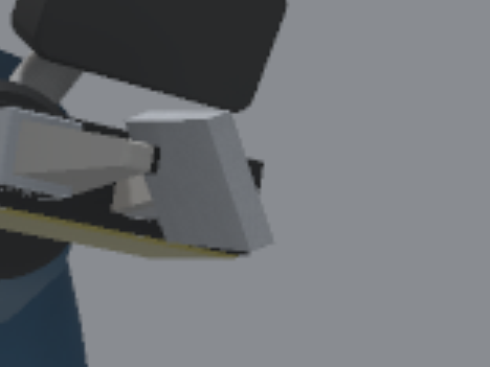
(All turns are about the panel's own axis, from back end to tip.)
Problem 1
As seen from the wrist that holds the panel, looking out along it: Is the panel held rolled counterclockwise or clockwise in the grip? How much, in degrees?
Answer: 32 deg clockwise

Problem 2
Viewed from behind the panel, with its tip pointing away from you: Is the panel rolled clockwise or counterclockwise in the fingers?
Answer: Clockwise

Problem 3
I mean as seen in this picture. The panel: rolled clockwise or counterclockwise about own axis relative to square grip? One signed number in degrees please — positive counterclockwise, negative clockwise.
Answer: 32
